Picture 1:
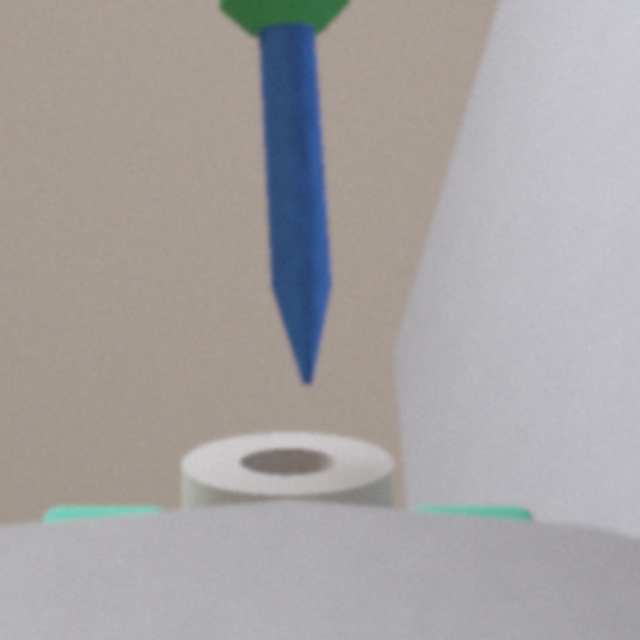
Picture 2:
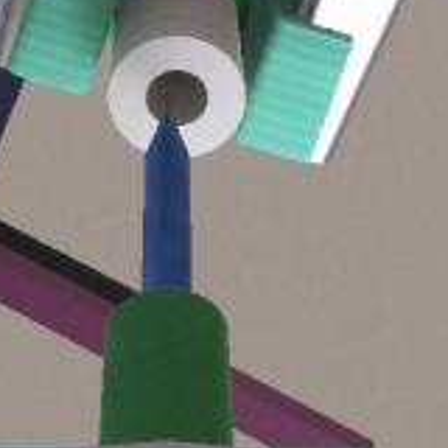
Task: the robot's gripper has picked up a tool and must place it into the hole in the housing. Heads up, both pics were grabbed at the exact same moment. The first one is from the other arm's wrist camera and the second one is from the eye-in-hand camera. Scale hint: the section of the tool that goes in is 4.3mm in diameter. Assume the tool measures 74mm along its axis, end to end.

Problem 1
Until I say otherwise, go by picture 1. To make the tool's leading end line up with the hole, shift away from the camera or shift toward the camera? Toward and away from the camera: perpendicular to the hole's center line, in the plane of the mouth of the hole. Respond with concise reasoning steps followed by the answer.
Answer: Picture 1: tip at (307, 385), hole at (287, 461)
Picture 2: tip at (167, 112), hole at (176, 98)
Let g be the gap along the axis, d the offset away from picture 1's camera, and s the offset to the right in picture 1
s ≈ 1.3 mm
In picture 1 it looks 4.6 mm out along the axis: 0.97 g + 0.26 d = 4.6
In picture 2 it looks 1.3 mm out along the axis: 0.5 g + 0.82 d - 0.29 s = 1.3
Solving: g = 5.0 mm, d = -1.0 mm
=> away

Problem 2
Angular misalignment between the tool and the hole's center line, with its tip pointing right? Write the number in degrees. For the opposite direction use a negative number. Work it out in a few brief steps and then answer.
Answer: Tip at (307, 385)
20 mm back along its center line: (290, 90)
If it were straight, that would be at (305, 84)
The difference has a component of 15.7 px left
At about 13.94 px/mm, that's 15.7 / 13.94 = 1.1 mm
Its rear end leans asin(1.1 / 20) = 3° that way, so its tip points right
=> +3

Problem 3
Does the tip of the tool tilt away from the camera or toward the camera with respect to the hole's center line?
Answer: toward
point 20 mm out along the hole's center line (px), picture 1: (287, 157)
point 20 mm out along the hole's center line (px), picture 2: (177, 215)
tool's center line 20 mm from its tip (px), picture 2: (166, 269)
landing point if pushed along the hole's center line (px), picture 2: (167, 86)
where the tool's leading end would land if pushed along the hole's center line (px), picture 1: (307, 465)
